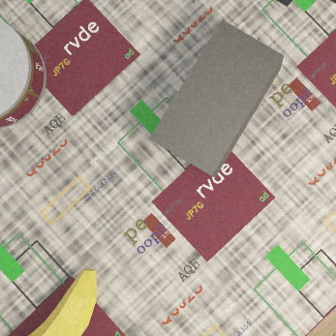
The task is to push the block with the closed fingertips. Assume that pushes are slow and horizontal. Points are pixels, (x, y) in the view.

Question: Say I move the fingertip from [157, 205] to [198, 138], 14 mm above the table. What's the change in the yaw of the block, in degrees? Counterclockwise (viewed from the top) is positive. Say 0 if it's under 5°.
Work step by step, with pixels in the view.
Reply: In the view, it goes mostly up.
The center of mass is at [218, 101].
The push's line passes through the center of mass.
Pushing up, through the center of mass, slides it with almost no turn.
Answer: 0
